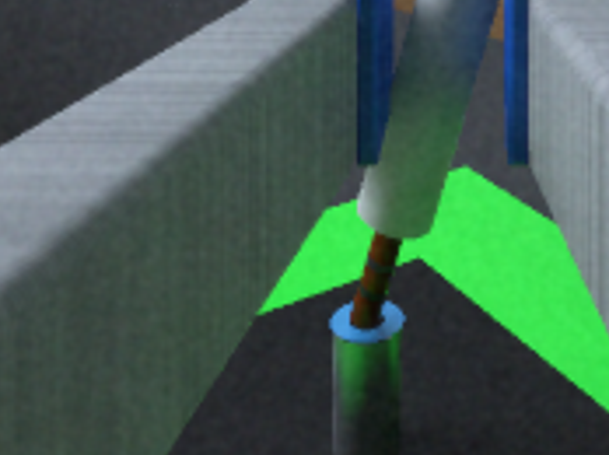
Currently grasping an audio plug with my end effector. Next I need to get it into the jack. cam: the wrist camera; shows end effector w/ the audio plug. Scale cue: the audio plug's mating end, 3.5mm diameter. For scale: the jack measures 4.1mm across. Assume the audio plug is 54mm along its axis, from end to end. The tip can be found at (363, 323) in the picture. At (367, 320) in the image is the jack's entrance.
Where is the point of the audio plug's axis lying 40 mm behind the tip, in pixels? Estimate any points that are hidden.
(455, 6)
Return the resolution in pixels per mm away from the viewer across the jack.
4.9
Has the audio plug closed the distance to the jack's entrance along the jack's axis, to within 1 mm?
Yes
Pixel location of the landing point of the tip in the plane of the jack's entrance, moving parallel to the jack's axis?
(363, 327)
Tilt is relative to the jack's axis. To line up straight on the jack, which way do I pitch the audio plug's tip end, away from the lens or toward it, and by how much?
Toward the lens, 7°
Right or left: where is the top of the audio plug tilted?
right
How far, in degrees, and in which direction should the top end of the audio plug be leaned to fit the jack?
15° to the left
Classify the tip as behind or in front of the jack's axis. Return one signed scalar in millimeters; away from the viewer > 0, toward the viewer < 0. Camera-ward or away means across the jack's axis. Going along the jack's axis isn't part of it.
-1.3
